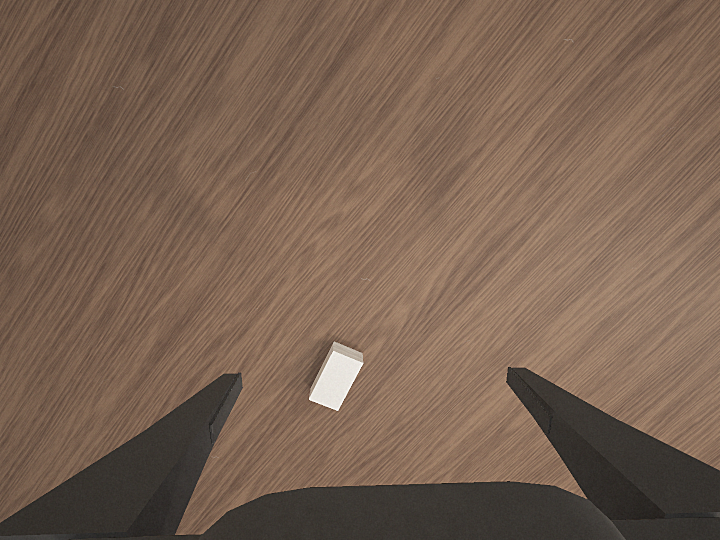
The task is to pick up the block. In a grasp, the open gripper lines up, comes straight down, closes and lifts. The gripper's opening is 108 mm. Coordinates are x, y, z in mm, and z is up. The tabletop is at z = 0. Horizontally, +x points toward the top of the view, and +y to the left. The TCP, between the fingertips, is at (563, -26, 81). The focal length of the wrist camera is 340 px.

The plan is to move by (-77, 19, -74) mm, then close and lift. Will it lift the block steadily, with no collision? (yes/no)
no
